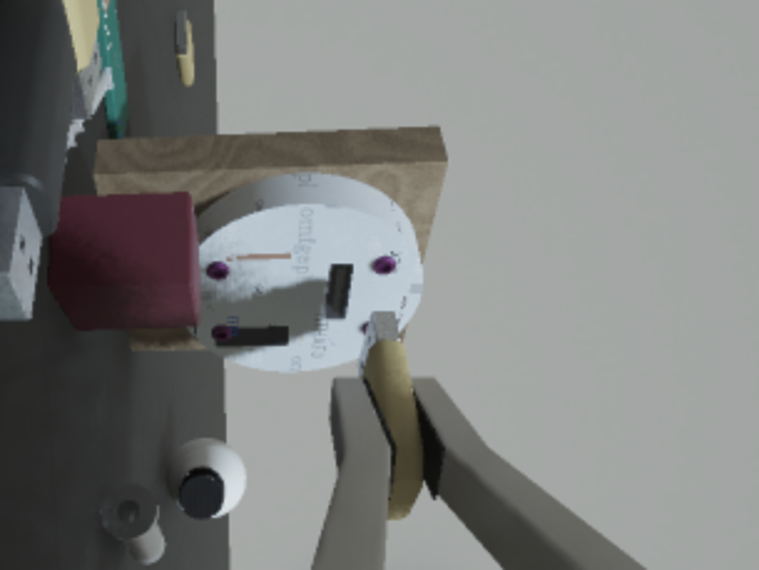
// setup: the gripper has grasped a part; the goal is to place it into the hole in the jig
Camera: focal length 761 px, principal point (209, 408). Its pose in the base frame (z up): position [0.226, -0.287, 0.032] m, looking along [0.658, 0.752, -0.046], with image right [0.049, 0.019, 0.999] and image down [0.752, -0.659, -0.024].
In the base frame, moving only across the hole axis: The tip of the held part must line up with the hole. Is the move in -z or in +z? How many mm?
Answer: -z, 7.2 mm
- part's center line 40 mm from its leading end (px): (398, 492)
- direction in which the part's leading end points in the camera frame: [0.01, -0.83, 0.56]
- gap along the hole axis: 15.5 mm
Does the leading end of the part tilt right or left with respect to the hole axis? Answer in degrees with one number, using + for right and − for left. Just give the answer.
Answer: 0
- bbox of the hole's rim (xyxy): [323, 263, 354, 320]
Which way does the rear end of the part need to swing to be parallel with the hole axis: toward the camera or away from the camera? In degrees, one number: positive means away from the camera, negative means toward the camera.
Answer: 0
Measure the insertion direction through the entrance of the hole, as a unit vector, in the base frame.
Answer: [-0.26, 0.97, 0.00]
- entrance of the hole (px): (338, 292)
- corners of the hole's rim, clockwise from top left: (329, 263), (354, 263), (345, 319), (323, 320)
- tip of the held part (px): (375, 339)
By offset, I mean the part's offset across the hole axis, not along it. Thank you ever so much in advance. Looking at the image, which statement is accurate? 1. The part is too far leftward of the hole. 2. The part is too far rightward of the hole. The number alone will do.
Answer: 2
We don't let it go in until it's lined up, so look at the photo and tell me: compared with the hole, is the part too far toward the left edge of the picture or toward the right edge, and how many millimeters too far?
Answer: Toward the right edge, 7.2 mm
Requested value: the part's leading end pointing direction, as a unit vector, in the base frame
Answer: [-0.26, 0.97, 0.00]
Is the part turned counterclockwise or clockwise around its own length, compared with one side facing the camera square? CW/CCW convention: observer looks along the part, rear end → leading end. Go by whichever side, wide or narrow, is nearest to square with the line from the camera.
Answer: clockwise
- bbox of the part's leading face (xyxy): [356, 310, 395, 365]
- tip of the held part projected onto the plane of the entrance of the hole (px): (368, 289)
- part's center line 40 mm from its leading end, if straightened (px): (398, 492)
